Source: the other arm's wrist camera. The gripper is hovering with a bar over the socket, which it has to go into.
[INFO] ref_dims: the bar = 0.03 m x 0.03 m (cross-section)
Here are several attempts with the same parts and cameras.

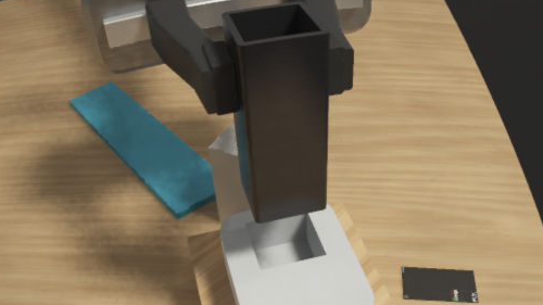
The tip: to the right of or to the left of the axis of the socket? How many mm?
0.0 mm
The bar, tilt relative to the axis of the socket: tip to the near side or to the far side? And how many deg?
0 deg
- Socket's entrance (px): (284, 238)

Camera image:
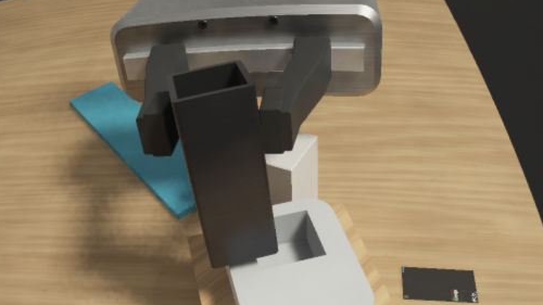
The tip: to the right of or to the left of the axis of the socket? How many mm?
20.5 mm left
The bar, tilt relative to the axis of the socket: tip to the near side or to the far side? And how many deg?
8 deg to the near side
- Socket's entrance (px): (284, 238)

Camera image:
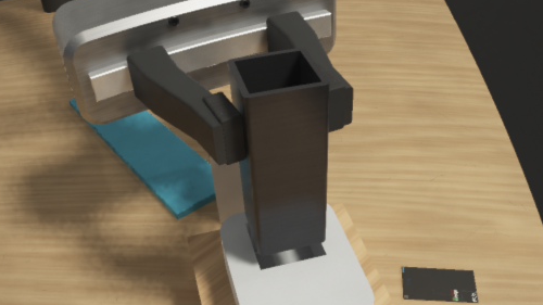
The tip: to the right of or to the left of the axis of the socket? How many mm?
0.1 mm right
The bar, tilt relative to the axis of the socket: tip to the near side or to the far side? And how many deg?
0 deg
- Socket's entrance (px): (284, 238)

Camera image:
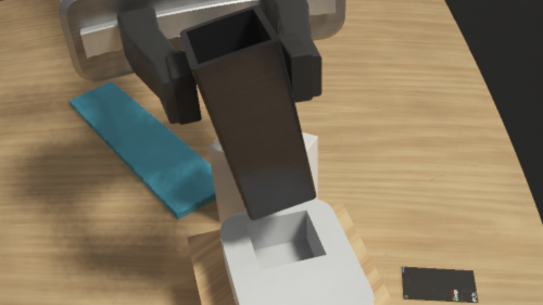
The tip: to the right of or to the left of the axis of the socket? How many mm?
3.1 mm left
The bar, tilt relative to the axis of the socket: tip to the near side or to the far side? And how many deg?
5 deg to the far side
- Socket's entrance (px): (284, 238)

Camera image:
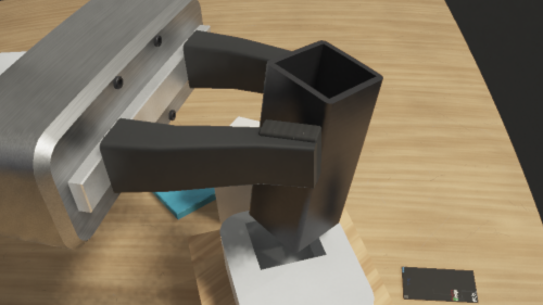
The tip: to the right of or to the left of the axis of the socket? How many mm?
4.8 mm right
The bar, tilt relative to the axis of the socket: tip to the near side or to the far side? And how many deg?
4 deg to the far side
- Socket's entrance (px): (284, 238)

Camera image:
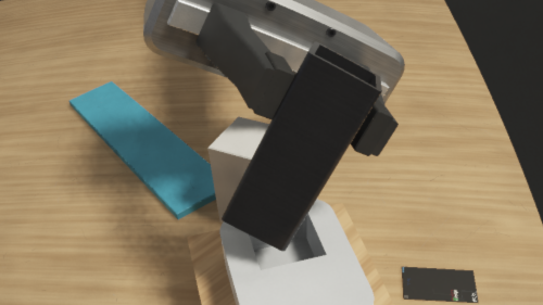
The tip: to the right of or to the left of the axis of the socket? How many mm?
10.7 mm left
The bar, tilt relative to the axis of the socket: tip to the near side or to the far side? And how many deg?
12 deg to the near side
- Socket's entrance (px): (284, 238)

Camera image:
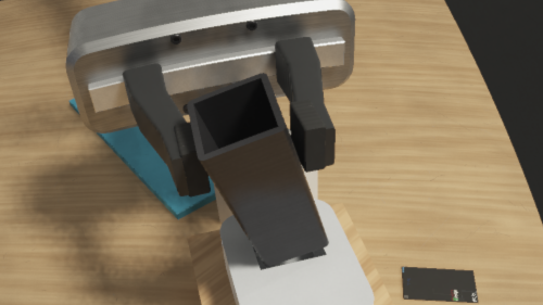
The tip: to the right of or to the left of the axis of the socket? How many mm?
2.1 mm right
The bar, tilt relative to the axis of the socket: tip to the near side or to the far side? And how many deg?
13 deg to the far side
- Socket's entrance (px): (284, 238)

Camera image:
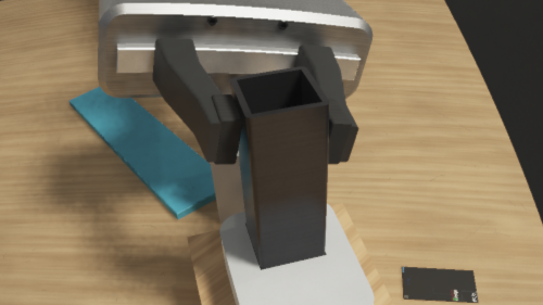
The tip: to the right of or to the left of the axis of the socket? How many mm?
0.1 mm right
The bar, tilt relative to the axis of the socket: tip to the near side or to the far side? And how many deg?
0 deg
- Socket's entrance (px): (284, 238)
